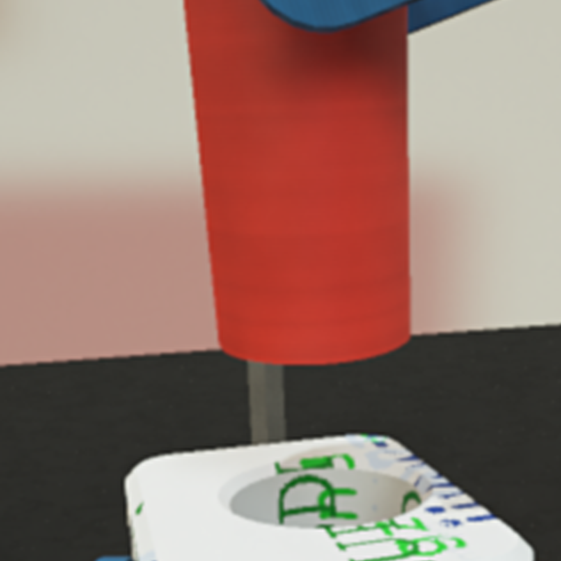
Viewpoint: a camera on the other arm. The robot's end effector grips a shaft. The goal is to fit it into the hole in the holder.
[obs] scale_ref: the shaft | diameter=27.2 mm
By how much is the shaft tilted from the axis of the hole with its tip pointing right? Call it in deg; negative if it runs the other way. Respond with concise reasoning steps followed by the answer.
Tip at (314, 335)
30 mm back along its center line: (302, 107)
If it were straight, that would be at (306, 107)
The difference has a component of 4.6 px left
At about 7.72 px/mm, that's 4.6 / 7.72 = 0.6 mm
Its back end leans asin(0.6 / 30) = 1° that way, so its tip points right
So: 1

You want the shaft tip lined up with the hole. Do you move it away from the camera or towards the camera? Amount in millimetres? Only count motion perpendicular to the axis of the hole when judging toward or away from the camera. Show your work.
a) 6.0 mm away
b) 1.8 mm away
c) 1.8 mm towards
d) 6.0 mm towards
Tip at (314, 335), hole at (325, 488)
Gap along the axis ≈ 21.0 mm
Pushed straight in, it lands at (319, 475)
Its miss has a component of 13.3 px away from the camera
Scale that way ≈ 2.21 px/mm
Offset = 13.3 / 2.21 = 6.0 mm
So: d

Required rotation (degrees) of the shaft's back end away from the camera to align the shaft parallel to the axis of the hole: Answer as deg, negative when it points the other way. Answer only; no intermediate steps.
7
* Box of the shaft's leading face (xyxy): [218, 310, 410, 364]
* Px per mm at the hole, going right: 7.0
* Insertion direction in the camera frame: [0.02, 0.95, 0.30]
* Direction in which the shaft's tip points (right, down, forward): [0.03, 0.91, 0.41]
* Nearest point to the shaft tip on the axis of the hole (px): (320, 342)
